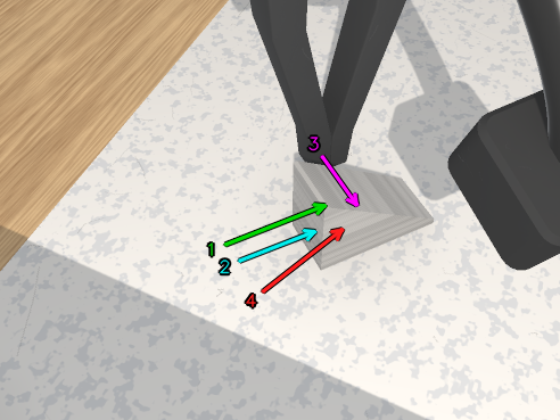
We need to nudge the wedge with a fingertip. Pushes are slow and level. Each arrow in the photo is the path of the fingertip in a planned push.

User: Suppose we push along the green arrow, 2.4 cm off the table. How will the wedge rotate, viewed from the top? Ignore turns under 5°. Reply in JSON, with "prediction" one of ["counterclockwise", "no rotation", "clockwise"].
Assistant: {"prediction": "no rotation"}
